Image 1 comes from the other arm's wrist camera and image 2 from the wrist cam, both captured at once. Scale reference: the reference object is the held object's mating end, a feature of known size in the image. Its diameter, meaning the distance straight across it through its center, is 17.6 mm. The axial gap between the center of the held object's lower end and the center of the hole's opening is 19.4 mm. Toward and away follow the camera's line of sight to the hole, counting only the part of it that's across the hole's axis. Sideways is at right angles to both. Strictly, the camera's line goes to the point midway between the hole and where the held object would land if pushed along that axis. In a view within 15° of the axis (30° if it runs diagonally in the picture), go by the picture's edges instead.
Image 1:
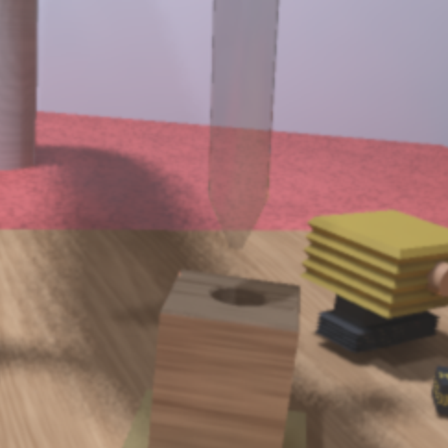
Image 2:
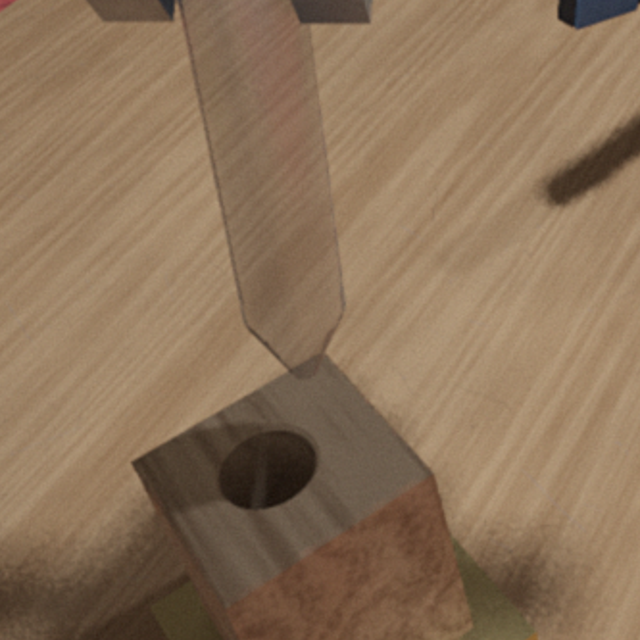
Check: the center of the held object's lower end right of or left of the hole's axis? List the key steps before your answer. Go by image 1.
Tip at (236, 246), hole at (239, 295)
Gap along the axis ≈ 19.4 mm
Pushed straight in, it lands at (228, 306)
Its miss has a component of 9.5 px left
Scale that way ≈ 3.15 px/mm
Offset = 9.5 / 3.15 = 3.0 mm
=> Left

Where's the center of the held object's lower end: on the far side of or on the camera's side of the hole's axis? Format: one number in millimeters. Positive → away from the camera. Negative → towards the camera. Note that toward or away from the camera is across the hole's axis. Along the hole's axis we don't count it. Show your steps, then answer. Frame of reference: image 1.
Image 1: tip at (236, 246), hole at (239, 295)
Image 2: tip at (304, 370), hole at (266, 465)
Let g be the gap along the axis, d the offset away from image 1's camera, and s the offset to the right in image 1
s ≈ -3.0 mm
In image 1 it looks 14.4 mm out along the axis: 0.94 g + 0.33 d = 14.4
In image 2 it looks 12.3 mm across the axis (right is positive): -0.97 d - 0.23 s = 12.3
Solving: g = 19.5 mm, d = -12.0 mm
=> -12.0

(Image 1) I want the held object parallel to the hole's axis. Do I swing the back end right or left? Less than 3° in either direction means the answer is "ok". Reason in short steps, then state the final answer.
Tip at (236, 246)
50 mm back along its center line: (243, 77)
If it were straight, that would be at (256, 76)
The difference has a component of 13.2 px left
At about 3.57 px/mm, that's 13.2 / 3.57 = 3.7 mm
Its back end leans asin(3.7 / 50) = 4° that way, so its tip points right
=> Right

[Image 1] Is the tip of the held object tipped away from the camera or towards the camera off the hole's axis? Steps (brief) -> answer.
If it were straight, the held object would be seen about 74° from end-on
It's seen about 69° from end-on
Its back end leans 74 - 69 = 5° towards the camera, so its tip points away from the camera
=> Away
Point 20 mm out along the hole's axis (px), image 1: (247, 235)
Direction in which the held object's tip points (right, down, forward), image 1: [-0.03, 0.91, 0.42]
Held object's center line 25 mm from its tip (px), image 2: (287, 268)
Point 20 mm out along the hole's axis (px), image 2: (238, 394)
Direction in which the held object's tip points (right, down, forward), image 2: [0.00, 0.77, 0.64]
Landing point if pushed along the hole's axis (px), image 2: (327, 439)
